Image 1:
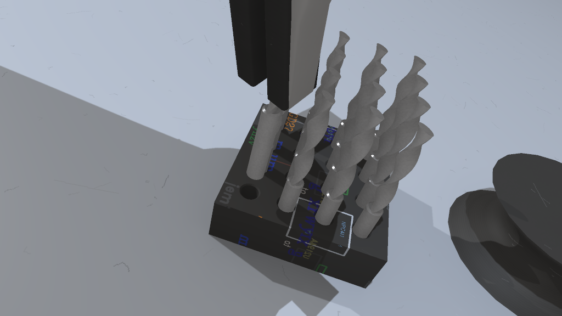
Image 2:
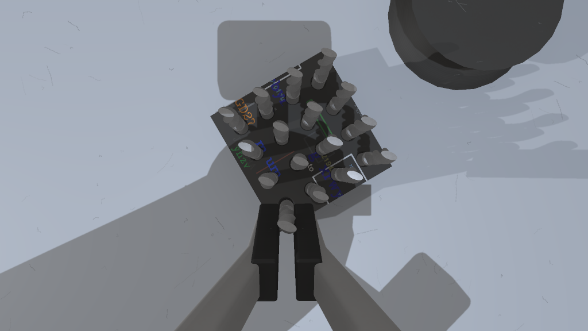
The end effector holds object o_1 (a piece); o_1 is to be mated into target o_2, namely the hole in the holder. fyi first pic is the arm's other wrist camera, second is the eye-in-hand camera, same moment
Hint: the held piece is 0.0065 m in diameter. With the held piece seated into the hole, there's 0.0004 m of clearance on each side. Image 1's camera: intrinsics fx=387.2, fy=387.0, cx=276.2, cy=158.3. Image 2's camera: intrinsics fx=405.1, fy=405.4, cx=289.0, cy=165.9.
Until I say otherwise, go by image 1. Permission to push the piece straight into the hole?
Yes. It's lined up and straight, so push it straight in.
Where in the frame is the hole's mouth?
[249, 191]
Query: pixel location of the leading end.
[254, 174]
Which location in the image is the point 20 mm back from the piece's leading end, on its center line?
[265, 134]
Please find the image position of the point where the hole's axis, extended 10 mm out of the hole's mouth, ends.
[254, 174]
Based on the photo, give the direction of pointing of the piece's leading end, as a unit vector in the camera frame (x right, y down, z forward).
[-0.22, 0.70, 0.68]
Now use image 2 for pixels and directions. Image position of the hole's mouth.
[286, 204]
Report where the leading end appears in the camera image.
[286, 206]
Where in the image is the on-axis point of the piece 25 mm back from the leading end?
[286, 211]
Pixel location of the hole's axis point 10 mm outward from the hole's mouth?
[286, 206]
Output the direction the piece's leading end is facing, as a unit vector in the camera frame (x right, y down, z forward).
[-0.01, 0.01, 1.00]
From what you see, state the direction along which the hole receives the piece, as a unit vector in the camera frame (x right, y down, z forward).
[-0.01, 0.01, 1.00]
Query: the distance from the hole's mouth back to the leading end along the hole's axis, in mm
10.1
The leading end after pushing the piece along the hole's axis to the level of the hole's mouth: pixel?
[286, 204]
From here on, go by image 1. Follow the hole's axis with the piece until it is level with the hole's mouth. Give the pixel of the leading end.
[250, 191]
